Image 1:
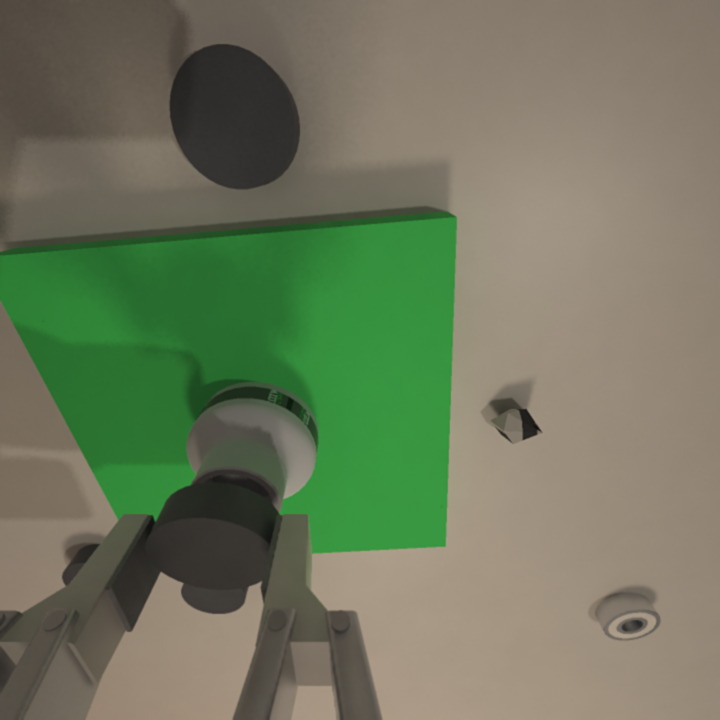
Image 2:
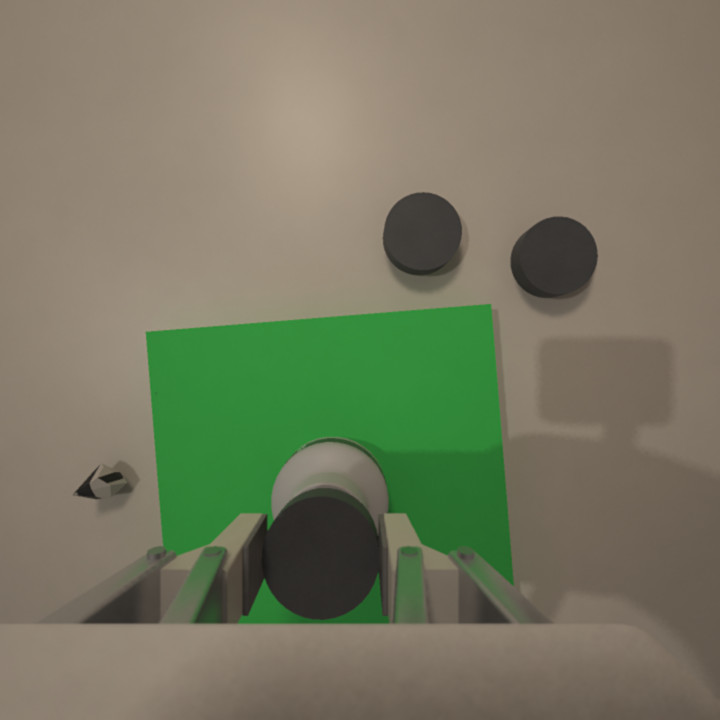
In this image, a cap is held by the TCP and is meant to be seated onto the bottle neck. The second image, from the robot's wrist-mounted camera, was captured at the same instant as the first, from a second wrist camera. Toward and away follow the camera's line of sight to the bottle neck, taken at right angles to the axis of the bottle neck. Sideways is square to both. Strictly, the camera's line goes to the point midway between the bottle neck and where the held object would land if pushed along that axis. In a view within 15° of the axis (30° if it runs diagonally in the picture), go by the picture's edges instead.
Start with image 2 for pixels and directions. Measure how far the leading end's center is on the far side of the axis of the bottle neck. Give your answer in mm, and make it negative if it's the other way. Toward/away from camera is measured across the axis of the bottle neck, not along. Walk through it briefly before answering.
Image 2: leading end at [324, 542], bottle neck at [324, 525]
Image 1: leading end at [223, 520], bottle neck at [234, 502]
Let g be the gap along the axis, d the offset away from image 2's camera, and s the offset to the right in image 2
s ≈ 1.0 mm
In image 2 it looks 5.6 mm out along the axis: 0.4 g + 0.91 d - 0.01 s = 5.6
In image 1 it looks 6.3 mm out along the axis: 0.77 g - 0.63 d + 0.12 s = 6.3
Solving: g = 9.6 mm, d = 1.9 mm
Answer: 1.9
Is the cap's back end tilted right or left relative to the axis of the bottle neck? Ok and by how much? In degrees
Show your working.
Leading end at [324, 542]
10 mm back along its center line: [321, 554]
If it were straight, that would be at [321, 556]
The difference has a component of 0.7 px left
At about 2.94 px/mm, that's 0.7 / 2.94 = 0.2 mm
Its back end leans asin(0.2 / 10) = 1° that way, so its leading end points right
Answer: 1 degree left
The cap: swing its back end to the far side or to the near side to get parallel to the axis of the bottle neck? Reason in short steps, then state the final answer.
Leading end at [324, 542]
10 mm back along its center line: [321, 554]
If it were straight, that would be at [321, 556]
The difference has a component of 2.6 px to the near side
At about 2.94 px/mm, that's 2.6 / 2.94 = 0.9 mm
Its back end leans asin(0.9 / 10) = 5° that way, so its leading end points to the far side
Answer: far side
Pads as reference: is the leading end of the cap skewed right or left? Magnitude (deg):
0 degrees
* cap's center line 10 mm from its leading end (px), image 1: [214, 549]
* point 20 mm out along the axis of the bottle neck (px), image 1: [216, 552]
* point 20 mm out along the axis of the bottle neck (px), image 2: [319, 551]
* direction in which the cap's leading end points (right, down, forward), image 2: [0.01, 0.09, 1.00]
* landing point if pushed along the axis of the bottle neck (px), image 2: [326, 531]
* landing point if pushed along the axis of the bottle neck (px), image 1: [232, 498]
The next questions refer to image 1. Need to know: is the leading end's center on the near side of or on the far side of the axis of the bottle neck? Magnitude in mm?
1.7 mm to the near side
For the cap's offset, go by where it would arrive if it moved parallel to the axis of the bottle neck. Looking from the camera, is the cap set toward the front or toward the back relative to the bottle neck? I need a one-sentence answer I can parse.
It is set toward the front.
